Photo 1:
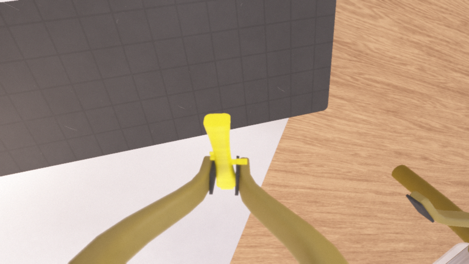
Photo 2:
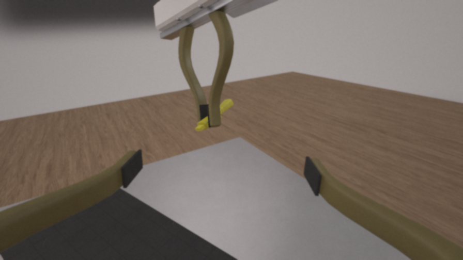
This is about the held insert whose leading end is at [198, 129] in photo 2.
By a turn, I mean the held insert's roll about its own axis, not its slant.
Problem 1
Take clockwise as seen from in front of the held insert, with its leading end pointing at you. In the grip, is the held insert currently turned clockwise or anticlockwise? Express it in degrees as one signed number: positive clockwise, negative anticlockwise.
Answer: 0
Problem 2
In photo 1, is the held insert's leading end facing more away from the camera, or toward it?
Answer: away
